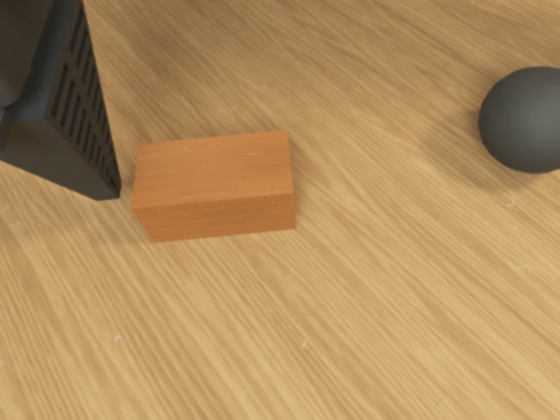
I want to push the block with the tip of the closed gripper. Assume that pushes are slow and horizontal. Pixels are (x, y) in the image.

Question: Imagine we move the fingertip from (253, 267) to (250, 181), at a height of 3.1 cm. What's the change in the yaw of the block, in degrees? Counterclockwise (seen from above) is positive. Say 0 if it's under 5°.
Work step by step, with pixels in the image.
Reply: In the image, it goes mostly up.
The center of mass is at (219, 187). Projected to the push's height, it's at (215, 173).
The push's line passes right of the center of mass.
Pushing up, right of the center of mass, turns it counterclockwise.
Answer: 20
